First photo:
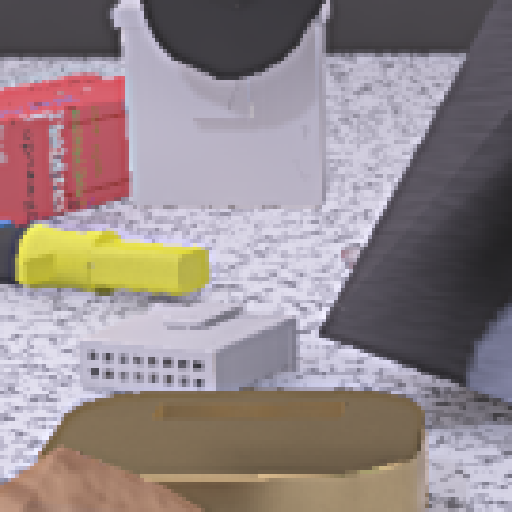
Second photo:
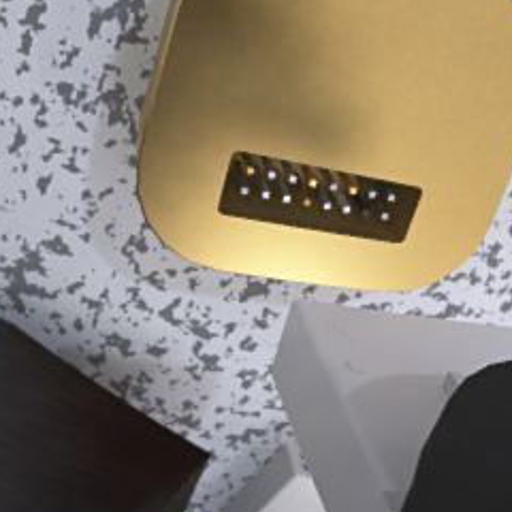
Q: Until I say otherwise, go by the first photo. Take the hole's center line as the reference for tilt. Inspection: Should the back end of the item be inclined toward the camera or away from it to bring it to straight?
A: The back end should be inclined 5° away from the camera.
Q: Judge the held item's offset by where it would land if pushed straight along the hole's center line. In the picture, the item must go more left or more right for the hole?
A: More right
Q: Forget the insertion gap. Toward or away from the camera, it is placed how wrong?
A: Too far away from the camera
